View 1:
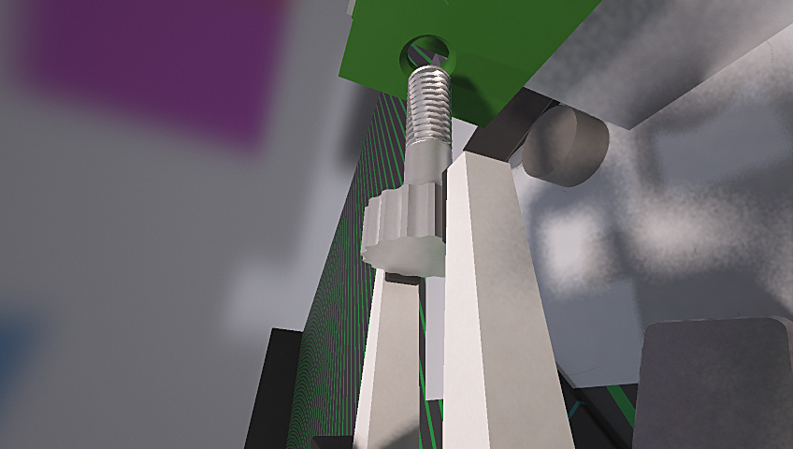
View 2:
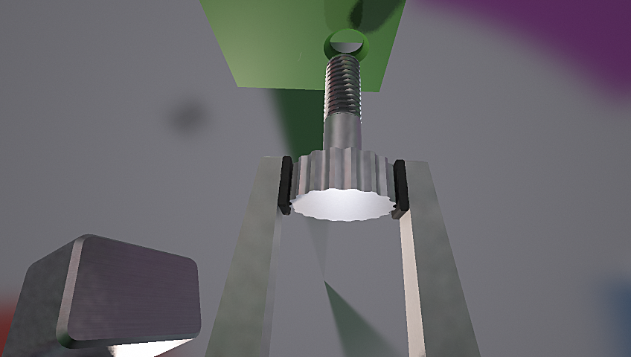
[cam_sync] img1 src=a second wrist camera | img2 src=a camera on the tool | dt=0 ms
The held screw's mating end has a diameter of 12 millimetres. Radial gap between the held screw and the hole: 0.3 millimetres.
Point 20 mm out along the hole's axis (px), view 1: (424, 113)
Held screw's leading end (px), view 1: (429, 81)
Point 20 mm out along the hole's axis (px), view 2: (344, 93)
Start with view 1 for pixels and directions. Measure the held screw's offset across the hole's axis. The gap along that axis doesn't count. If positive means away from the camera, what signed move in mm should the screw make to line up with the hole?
+0.6 mm
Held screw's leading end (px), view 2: (342, 66)
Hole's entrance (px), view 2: (346, 48)
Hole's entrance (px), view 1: (427, 61)
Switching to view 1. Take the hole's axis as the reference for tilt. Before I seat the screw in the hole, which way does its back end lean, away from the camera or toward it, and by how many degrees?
Away from the camera, by 2 degrees.
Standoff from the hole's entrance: 8.9 mm
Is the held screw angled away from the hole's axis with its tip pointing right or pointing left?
Left
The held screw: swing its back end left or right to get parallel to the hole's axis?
Left
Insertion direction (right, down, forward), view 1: [0.08, -0.90, 0.43]
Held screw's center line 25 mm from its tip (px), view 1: (428, 156)
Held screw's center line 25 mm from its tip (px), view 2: (342, 126)
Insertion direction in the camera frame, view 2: [0.07, -0.93, 0.35]
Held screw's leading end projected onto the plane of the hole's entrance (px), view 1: (430, 59)
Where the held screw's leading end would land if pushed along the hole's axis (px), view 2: (343, 47)
